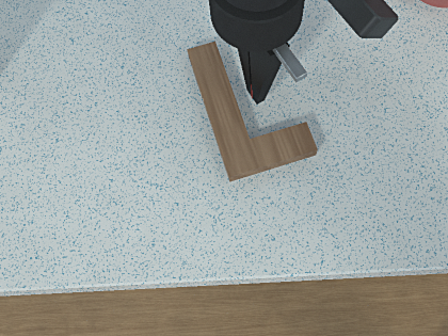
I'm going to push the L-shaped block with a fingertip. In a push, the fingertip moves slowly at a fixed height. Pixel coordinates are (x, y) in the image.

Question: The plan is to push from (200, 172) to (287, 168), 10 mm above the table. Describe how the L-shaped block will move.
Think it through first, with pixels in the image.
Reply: In the image, it goes mostly right.
The center of mass is at (239, 119).
The push's line passes below the center of mass.
Pushing right, below the center of mass, turns it counterclockwise.
Answer: It slides, and turns counterclockwise by about 35° (seen from above).
